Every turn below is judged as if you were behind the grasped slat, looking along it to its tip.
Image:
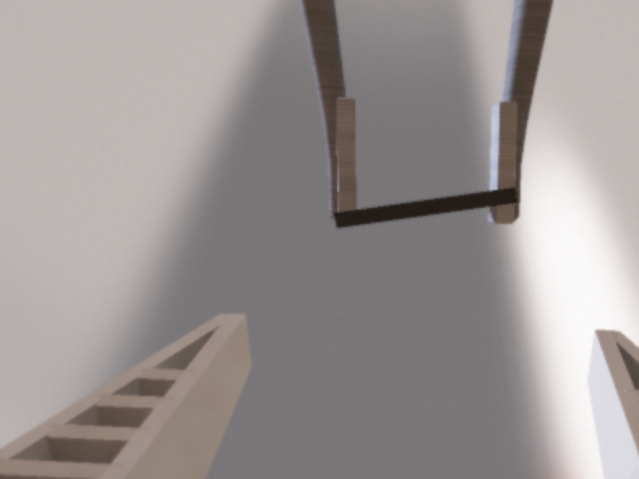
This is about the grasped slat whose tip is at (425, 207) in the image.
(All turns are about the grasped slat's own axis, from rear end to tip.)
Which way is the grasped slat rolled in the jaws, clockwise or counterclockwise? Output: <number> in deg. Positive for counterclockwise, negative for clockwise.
-8

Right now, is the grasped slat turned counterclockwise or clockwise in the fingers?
Clockwise
